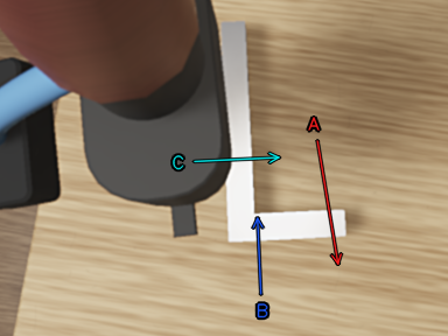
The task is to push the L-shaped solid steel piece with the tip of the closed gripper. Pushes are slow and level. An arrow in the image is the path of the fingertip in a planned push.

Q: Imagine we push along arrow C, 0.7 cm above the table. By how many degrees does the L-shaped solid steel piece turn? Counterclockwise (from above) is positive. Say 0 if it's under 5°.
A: 0
